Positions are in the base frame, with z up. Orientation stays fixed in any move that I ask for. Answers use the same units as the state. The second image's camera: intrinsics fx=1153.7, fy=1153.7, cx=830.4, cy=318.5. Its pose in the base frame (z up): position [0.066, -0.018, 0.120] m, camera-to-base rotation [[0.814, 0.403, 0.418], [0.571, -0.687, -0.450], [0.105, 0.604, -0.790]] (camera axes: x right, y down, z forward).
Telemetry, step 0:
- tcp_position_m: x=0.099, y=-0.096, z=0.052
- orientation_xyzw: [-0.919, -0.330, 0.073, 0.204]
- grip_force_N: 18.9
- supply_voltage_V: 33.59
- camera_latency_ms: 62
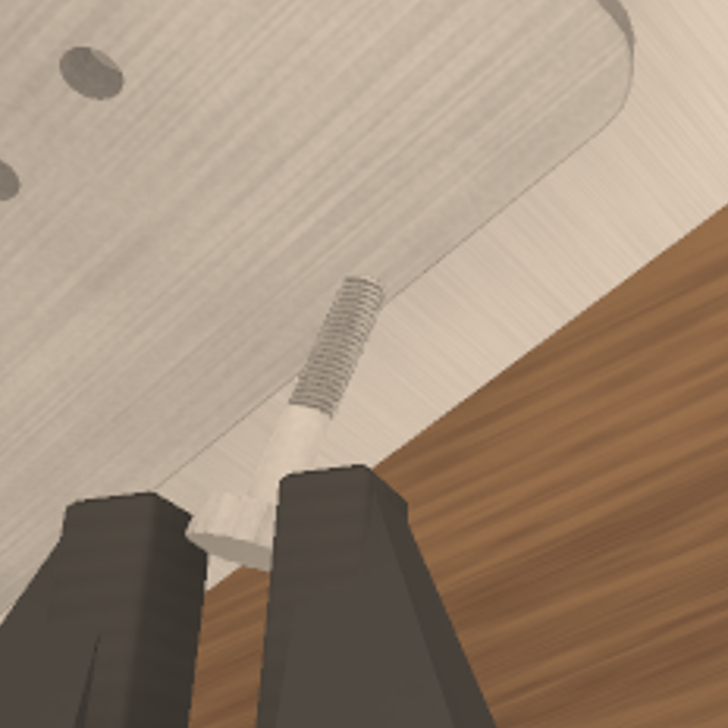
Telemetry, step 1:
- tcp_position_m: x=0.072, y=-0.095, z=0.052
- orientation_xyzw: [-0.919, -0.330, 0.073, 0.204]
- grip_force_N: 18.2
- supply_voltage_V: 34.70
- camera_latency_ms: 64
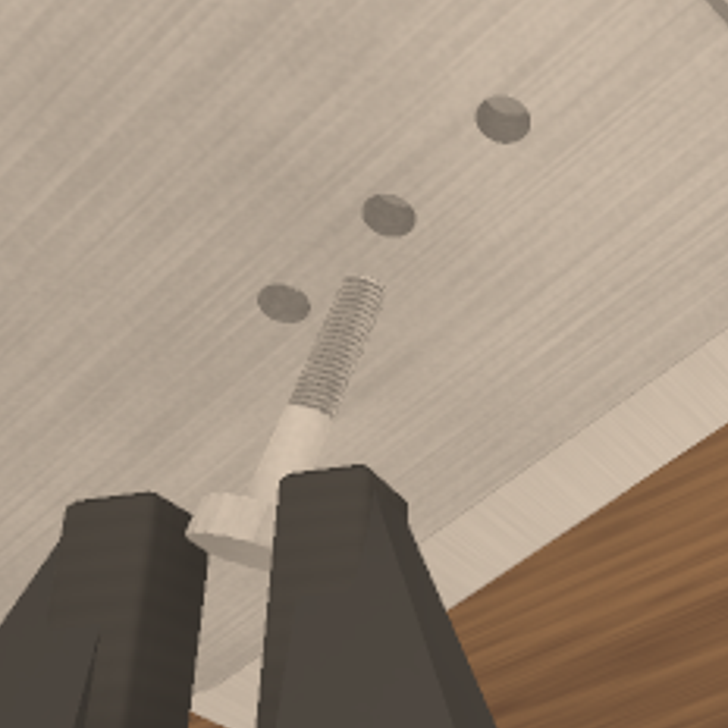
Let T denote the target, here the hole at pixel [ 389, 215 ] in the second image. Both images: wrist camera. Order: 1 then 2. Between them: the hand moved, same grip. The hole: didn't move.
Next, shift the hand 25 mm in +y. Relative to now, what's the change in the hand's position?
x=0.000, y=0.025, z=0.000

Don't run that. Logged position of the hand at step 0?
x=0.099, y=-0.096, z=0.052
